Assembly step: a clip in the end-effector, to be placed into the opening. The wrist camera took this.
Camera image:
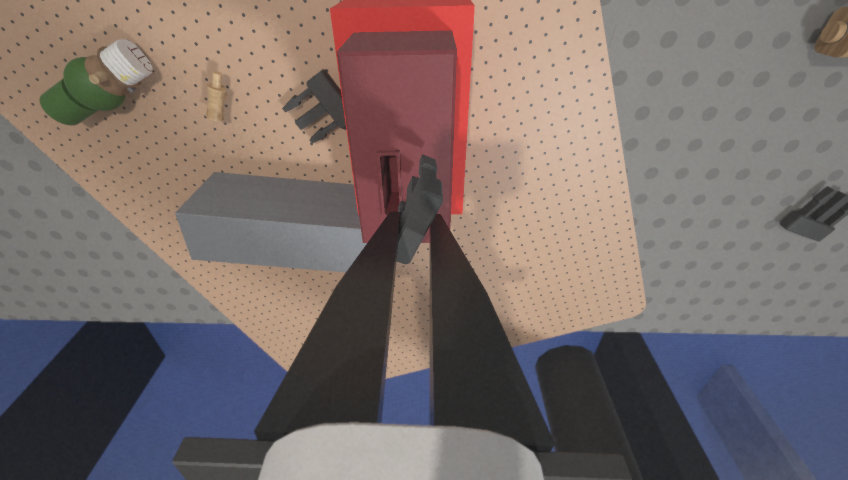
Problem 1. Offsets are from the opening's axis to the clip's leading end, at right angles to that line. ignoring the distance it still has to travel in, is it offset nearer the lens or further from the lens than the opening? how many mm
nearer the lens, 8.7 mm
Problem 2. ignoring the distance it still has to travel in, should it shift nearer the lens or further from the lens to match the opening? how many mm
further from the lens, 8.7 mm
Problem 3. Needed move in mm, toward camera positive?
-8.7 mm
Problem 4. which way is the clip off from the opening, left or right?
right
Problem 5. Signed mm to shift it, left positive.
13.4 mm
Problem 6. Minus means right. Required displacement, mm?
13.4 mm
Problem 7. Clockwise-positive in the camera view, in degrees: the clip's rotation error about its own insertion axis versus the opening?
24°
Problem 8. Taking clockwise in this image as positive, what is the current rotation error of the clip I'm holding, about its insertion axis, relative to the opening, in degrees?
+24°
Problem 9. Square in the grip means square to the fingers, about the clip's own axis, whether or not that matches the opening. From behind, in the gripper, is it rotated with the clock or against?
with
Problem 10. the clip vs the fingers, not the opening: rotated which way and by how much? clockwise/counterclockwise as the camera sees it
clockwise, 20°
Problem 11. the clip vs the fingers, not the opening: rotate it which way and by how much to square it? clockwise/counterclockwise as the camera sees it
counterclockwise, 20°
